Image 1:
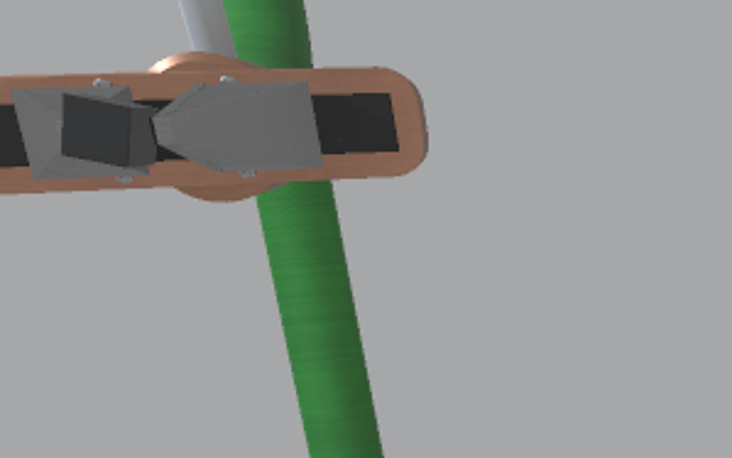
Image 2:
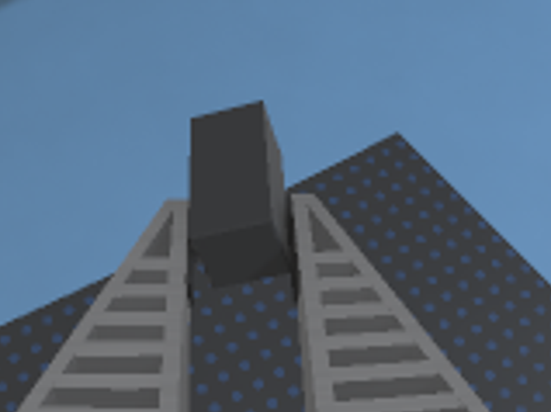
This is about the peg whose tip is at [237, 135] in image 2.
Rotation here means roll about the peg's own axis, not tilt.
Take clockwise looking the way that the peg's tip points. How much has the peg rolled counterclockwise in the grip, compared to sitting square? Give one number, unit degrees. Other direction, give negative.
15
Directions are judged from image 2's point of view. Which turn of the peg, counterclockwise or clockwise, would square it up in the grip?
Clockwise
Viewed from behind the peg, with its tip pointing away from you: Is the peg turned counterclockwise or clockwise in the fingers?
Counterclockwise
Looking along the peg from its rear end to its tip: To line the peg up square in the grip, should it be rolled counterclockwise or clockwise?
Clockwise
